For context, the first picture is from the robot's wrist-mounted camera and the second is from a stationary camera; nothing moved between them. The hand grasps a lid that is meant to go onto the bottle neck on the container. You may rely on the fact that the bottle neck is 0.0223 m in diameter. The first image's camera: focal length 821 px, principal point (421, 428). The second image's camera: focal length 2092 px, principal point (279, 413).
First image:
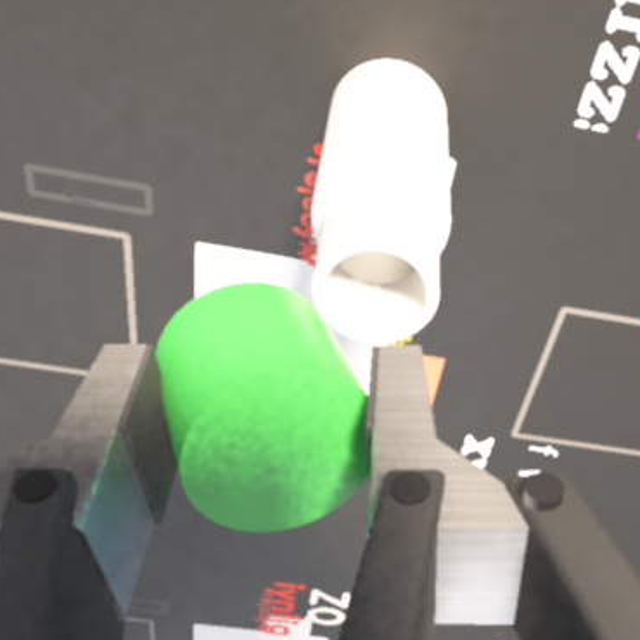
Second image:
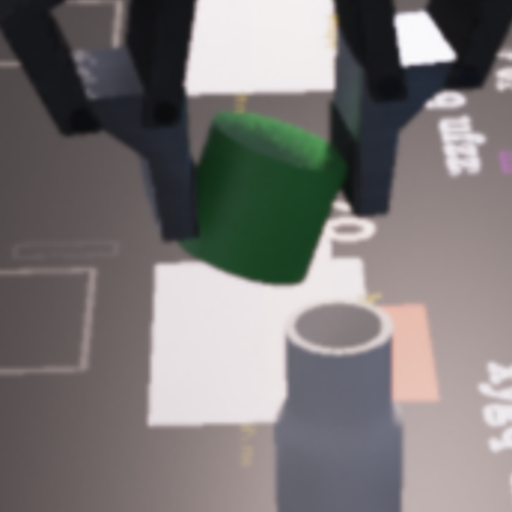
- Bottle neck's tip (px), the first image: (375, 294)
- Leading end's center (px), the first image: (245, 360)
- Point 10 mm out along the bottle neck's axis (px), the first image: (372, 330)
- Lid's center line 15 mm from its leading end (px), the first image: (267, 414)
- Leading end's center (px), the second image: (240, 256)
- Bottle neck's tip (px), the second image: (338, 325)
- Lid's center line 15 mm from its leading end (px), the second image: (264, 186)
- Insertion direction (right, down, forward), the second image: [0.02, 0.83, 0.56]
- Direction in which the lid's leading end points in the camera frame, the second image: [-0.32, 0.87, 0.37]
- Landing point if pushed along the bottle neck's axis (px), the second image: (243, 336)
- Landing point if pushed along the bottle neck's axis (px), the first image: (262, 290)

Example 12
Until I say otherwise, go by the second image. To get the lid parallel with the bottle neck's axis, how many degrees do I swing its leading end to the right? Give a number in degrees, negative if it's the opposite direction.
20

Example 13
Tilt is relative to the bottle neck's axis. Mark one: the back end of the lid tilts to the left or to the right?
right

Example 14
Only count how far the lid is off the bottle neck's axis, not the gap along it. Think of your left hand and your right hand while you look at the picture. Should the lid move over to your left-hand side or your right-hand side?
It should move over to the right-hand side.

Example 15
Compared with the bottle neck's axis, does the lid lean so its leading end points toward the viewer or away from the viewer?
Toward

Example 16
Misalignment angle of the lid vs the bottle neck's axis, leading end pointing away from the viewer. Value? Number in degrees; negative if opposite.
-11

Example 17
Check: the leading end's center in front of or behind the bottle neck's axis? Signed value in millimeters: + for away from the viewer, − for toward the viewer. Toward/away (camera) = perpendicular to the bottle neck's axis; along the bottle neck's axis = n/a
-3.5

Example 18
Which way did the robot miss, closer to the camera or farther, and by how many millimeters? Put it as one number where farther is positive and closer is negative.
-3.5 mm
